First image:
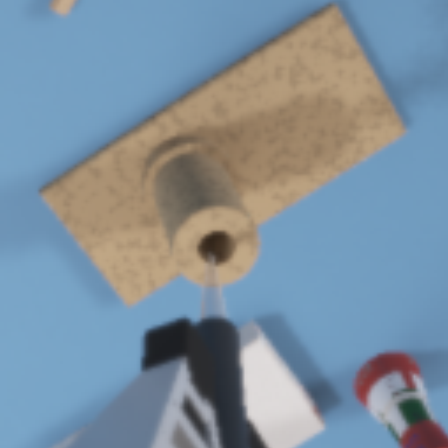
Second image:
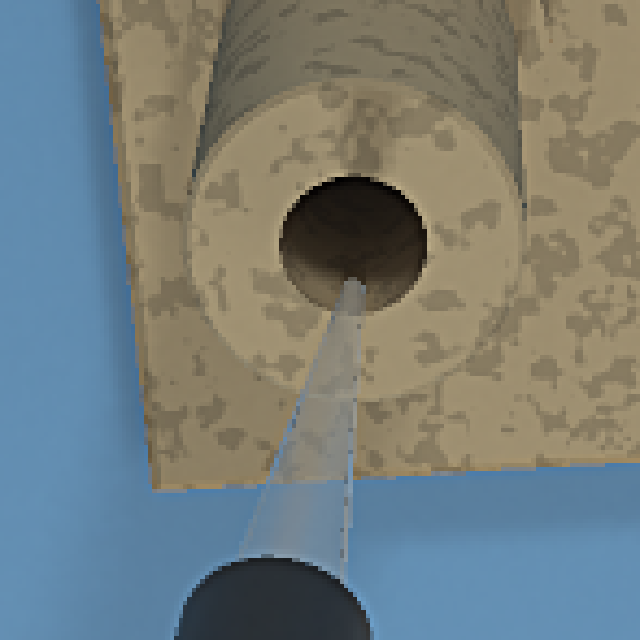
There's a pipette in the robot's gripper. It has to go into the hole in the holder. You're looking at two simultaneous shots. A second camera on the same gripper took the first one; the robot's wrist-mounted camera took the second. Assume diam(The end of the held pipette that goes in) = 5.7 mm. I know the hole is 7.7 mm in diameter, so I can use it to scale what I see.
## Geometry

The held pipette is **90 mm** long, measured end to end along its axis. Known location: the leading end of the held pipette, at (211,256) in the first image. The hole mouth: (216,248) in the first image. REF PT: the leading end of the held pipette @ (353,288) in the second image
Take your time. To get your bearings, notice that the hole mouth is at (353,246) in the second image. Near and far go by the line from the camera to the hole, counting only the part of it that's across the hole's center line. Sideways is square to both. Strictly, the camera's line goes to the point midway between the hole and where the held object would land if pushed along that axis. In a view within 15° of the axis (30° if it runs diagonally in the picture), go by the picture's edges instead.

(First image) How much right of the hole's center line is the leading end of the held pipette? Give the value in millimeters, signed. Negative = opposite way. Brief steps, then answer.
Tip at (211,256), hole at (216,248)
Gap along the axis ≈ 1.7 mm
Pushed straight in, it lands at (209,252)
Its miss has a component of 8.4 px left
Scale that way ≈ 4.99 px/mm
Offset = 8.4 / 4.99 = 1.7 mm
Answer: -1.7

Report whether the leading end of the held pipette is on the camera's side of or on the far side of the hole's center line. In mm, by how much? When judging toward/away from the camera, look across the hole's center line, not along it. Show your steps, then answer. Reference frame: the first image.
The first image: tip at (211,256), hole at (216,248)
The second image: tip at (353,288), hole at (353,246)
Let g be the gap along the axis, d the offset away from the first image's camera, and s the offset to the right in the first image
s ≈ -1.7 mm
In the first image it looks 1.0 mm out along the axis: 0.45 g + 0.89 d + 0.01 s = 1.0
In the second image it looks 0.2 mm across the axis (right is positive): 1.0 d + 0.05 s = 0.2
Solving: g = 1.7 mm, d = 0.3 mm
Answer: Far side, 0.3 mm

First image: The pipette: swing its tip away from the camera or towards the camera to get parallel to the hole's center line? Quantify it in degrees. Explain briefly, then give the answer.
Tip at (211,256)
50 mm back along its center line: (216,391)
If it were straight, that would be at (266,391)
The difference has a component of 16.7 px towards the camera
At about 5.26 px/mm, that's 16.7 / 5.26 = 3.2 mm
Its back end leans asin(3.2 / 50) = 4° that way, so its tip points away from the camera
Answer: Towards, 4 degrees

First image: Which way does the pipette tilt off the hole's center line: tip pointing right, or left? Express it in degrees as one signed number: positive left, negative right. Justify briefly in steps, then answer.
Tip at (211,256)
50 mm back along its center line: (216,391)
If it were straight, that would be at (266,391)
The difference has a component of 45.5 px left
At about 6.48 px/mm, that's 45.5 / 6.48 = 7.0 mm
Its back end leans asin(7.0 / 50) = 8° that way, so its tip points right
Answer: -8
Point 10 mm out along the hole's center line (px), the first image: (226,269)
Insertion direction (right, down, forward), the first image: [-0.17, -0.45, 0.88]
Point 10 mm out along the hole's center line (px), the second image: (348,313)
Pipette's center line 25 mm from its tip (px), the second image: (297,539)
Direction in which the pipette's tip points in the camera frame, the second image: [0.15, -0.51, 0.85]
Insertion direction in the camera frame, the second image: [0.07, -0.39, 0.92]
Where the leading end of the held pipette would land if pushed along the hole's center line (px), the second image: (354,276)
